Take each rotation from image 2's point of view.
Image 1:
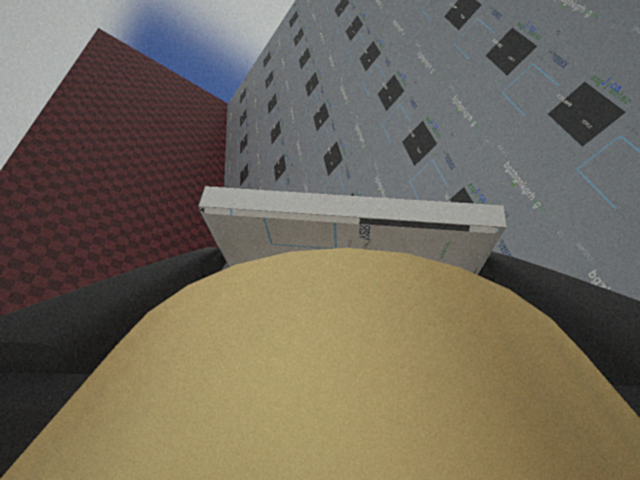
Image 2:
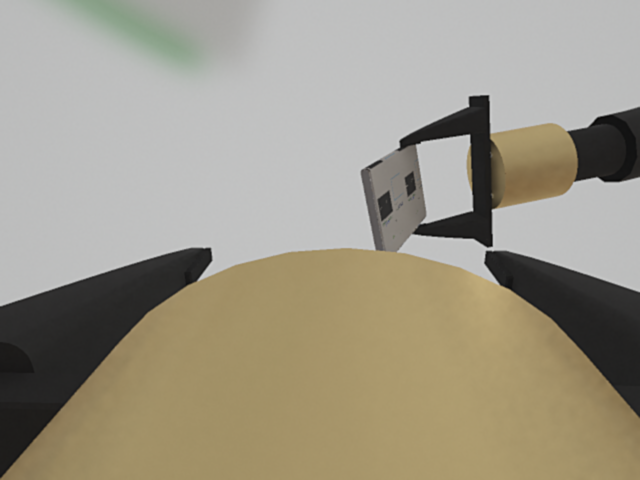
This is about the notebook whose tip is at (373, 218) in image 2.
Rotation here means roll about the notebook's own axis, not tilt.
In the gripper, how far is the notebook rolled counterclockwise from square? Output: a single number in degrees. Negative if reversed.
4
